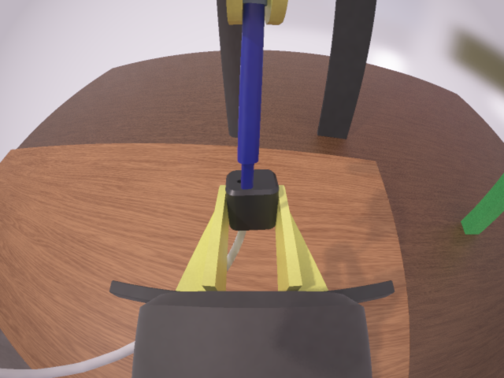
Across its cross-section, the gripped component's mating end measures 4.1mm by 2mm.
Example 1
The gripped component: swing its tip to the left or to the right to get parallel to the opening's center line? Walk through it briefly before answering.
Tip at (247, 187)
50 mm back along its center line: (253, 25)
If it were straight, that would be at (242, 25)
The difference has a component of 10.4 px to the right
At about 4.05 px/mm, that's 10.4 / 4.05 = 2.6 mm
Its tail end leans asin(2.6 / 50) = 3° that way, so its tip points to the left
Answer: Right
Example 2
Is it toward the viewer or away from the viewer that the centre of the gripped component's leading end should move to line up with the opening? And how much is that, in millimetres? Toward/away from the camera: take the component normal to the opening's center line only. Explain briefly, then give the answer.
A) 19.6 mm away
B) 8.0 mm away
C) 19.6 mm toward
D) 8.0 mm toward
Tip at (247, 187), opening at (242, 181)
Gap along the axis ≈ 11.0 mm
Pushed straight in, it lands at (247, 211)
Its miss has a component of 30.2 px toward the viewer
Scale that way ≈ 1.54 px/mm
Offset = 30.2 / 1.54 = 19.6 mm
Answer: A
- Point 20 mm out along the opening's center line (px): (240, 139)
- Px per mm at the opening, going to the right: 2.3
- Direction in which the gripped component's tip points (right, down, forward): [-0.04, 0.80, 0.60]
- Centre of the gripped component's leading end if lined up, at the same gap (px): (241, 159)
